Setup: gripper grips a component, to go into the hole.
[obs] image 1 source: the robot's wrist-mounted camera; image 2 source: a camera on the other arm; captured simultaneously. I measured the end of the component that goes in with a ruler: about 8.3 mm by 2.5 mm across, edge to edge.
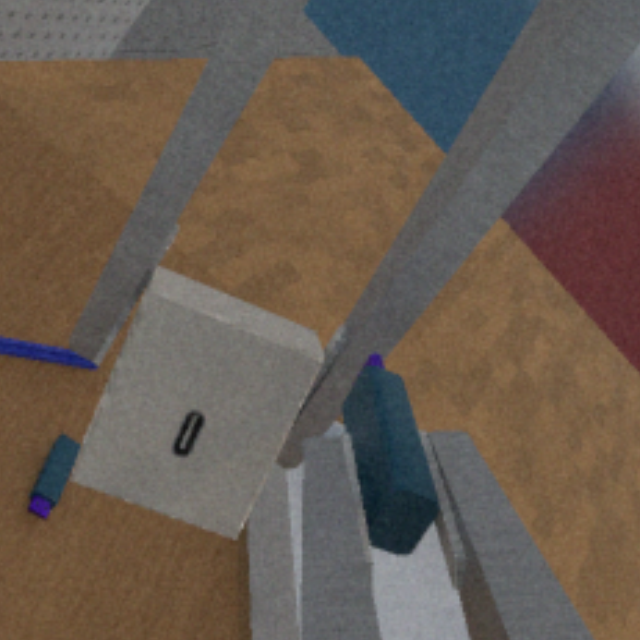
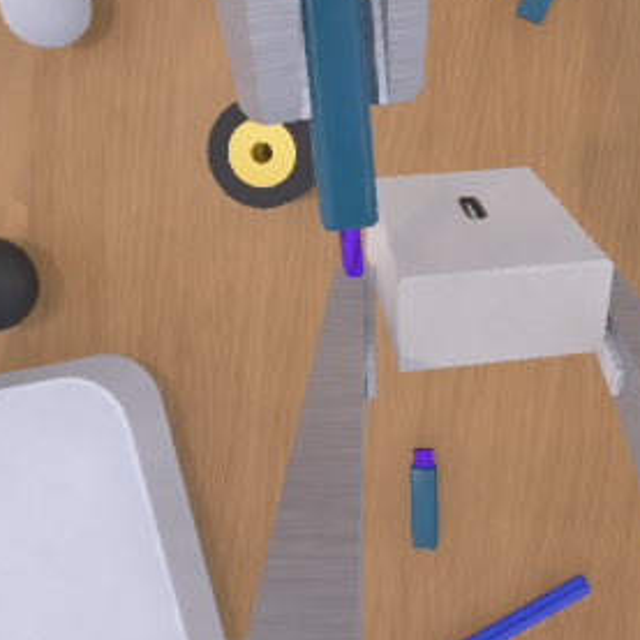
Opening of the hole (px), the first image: (188, 434)
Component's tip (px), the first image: (367, 372)
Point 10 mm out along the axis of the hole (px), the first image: (186, 458)
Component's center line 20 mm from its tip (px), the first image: (382, 437)
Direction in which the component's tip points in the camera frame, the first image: [-0.04, -0.50, 0.86]
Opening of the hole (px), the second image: (472, 207)
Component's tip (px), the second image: (352, 267)
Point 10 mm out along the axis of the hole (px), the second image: (474, 152)
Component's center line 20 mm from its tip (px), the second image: (339, 122)
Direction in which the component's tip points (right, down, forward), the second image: [0.07, 0.95, 0.29]
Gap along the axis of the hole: 3.6 mm
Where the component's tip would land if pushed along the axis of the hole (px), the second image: (353, 290)
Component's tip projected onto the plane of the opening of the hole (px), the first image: (363, 365)
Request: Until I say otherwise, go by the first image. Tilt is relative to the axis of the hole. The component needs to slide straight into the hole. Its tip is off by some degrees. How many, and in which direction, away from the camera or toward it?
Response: 9 degrees, toward the camera.
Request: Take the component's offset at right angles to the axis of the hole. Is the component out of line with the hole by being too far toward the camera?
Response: Yes
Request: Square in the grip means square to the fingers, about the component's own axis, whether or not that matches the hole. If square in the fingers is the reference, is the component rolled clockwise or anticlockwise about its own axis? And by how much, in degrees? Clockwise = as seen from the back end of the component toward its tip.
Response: 26 degrees clockwise
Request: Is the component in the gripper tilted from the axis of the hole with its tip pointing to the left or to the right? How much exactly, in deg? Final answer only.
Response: 3 degrees right
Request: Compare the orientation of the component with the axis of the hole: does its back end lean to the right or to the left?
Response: Left
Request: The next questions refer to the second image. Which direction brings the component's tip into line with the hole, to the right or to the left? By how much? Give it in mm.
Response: 18.1 mm right
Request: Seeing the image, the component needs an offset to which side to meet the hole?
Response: The right
